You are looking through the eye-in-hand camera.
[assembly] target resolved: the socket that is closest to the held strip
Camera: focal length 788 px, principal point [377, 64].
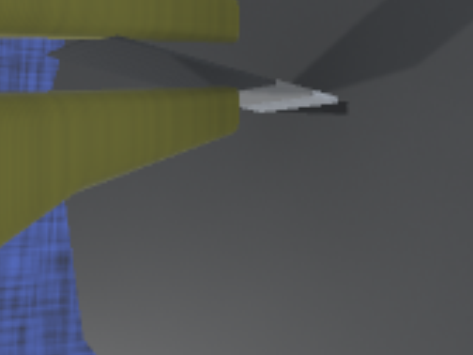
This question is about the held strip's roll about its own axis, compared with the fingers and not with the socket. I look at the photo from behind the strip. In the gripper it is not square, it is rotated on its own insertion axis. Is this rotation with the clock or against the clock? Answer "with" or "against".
against

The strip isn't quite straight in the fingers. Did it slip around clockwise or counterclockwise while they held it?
It slipped around counterclockwise, 7 degrees.

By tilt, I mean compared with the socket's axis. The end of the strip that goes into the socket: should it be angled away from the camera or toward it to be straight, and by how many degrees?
Away from the camera, 12°

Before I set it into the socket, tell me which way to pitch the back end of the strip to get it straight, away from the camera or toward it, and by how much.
Toward the camera by 12°

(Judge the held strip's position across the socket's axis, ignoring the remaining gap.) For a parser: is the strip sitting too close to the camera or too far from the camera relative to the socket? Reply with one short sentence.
It is too close to the camera.

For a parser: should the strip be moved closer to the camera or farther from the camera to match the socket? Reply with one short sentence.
It should be moved farther from the camera.

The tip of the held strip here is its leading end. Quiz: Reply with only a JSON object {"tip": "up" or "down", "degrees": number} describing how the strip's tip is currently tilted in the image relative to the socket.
{"tip": "down", "degrees": 11}

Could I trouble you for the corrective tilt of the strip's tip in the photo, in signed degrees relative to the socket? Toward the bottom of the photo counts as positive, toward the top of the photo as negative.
-11°

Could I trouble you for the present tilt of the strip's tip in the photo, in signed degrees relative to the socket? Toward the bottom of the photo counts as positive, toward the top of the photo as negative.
+11°

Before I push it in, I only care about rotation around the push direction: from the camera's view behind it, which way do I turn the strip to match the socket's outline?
Clockwise

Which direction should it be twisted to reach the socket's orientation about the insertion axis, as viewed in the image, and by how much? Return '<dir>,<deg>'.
clockwise,4

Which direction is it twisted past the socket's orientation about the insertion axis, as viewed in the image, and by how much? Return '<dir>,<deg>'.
counterclockwise,4
